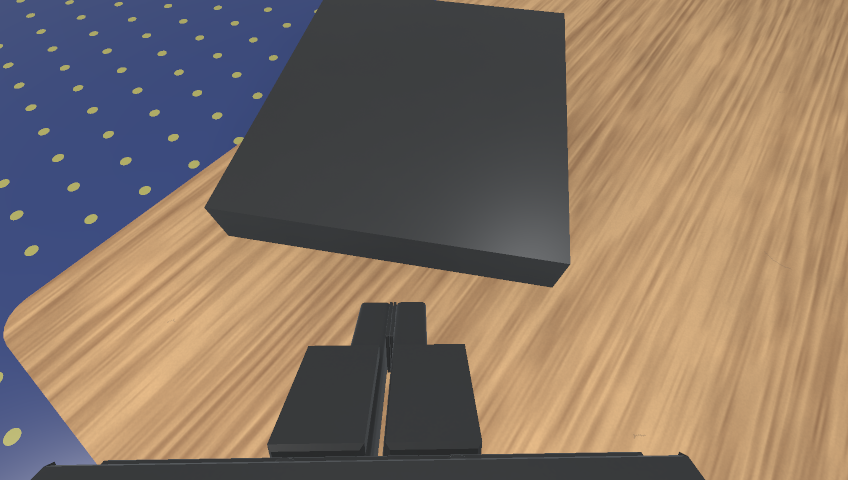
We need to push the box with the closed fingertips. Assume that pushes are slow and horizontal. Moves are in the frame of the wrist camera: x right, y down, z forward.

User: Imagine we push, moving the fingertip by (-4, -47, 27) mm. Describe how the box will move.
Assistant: It slides along with almost no turn.
